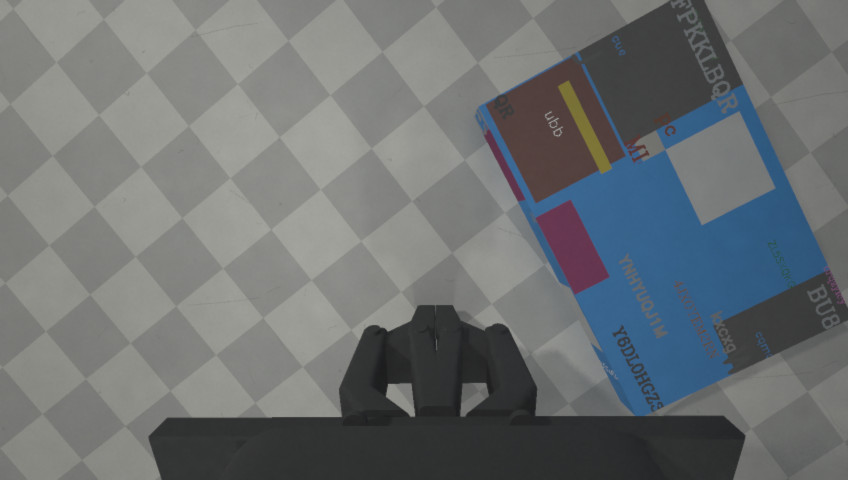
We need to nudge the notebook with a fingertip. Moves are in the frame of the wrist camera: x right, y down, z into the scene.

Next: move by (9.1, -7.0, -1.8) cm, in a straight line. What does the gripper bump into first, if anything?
The notebook

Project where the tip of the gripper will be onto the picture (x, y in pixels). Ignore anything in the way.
(704, 130)

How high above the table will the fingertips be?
1.5 cm

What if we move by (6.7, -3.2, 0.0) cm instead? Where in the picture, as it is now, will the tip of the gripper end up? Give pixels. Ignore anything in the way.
(603, 242)
